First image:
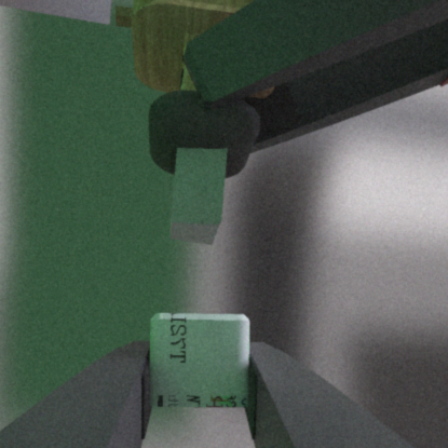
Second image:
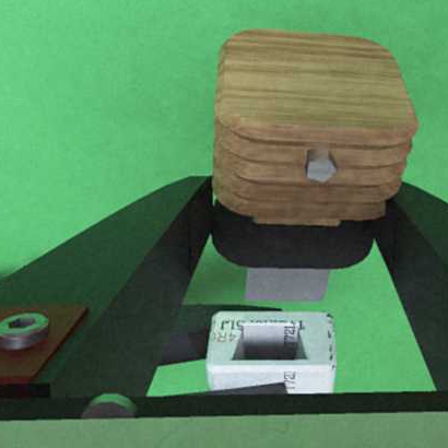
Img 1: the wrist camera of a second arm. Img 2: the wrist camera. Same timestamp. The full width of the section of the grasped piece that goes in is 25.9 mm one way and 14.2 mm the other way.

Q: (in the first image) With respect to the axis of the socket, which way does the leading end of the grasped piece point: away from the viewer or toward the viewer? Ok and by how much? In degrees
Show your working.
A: Leading end at [193, 233]
50 mm back along its center line: [206, 77]
If it were straight, that would be at [196, 70]
The difference has a component of 5.9 px away from the viewer
At about 1.49 px/mm, that's 5.9 / 1.49 = 4.0 mm
Its rear end leans asin(4.0 / 50) = 5° that way, so its leading end points toward the viewer
Answer: Toward, 5°
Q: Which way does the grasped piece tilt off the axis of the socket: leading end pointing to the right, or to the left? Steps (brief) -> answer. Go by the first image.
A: Leading end at [193, 233]
50 mm back along its center line: [206, 77]
If it were straight, that would be at [196, 70]
The difference has a component of 10.5 px to the right
At about 3.24 px/mm, that's 10.5 / 3.24 = 3.2 mm
Its rear end leans asin(3.2 / 50) = 4° that way, so its leading end points to the left
Answer: Left
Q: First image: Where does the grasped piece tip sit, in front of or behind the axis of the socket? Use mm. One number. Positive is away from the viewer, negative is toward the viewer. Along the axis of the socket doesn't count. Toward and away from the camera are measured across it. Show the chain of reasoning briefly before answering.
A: The first image: leading end at [193, 233], socket at [204, 316]
The second image: leading end at [283, 284], socket at [270, 341]
Let g be the gap along the axis, d the offset away from the first image's camera, and s the offset to the right in the first image
s ≈ -3.8 mm
In the first image it looks 25.2 mm out along the axis: 1.0 g - 0.04 d = 25.2
In the second image it looks 4.2 mm across the axis (right is positive): 1.0 d - 0.03 s = 4.2
Solving: g = 25.4 mm, d = 4.1 mm
Answer: 4.1
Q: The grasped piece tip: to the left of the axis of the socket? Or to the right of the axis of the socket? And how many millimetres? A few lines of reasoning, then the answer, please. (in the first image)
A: Leading end at [193, 233], socket at [204, 316]
Gap along the axis ≈ 25.4 mm
Pushed straight in, it lands at [192, 317]
Its miss has a component of 12.7 px to the left
Scale that way ≈ 3.37 px/mm
Offset = 12.7 / 3.37 = 3.8 mm
Answer: Left, 3.8 mm
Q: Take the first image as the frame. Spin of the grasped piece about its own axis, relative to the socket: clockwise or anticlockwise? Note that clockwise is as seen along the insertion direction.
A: Anticlockwise
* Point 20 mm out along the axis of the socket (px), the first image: [205, 249]
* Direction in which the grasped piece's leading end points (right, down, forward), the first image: [-0.08, 0.99, -0.12]
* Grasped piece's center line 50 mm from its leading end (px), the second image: [300, 173]
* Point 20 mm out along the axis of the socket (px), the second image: [270, 303]
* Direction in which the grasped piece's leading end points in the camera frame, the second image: [-0.14, 0.77, 0.63]
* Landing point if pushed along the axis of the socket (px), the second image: [282, 332]
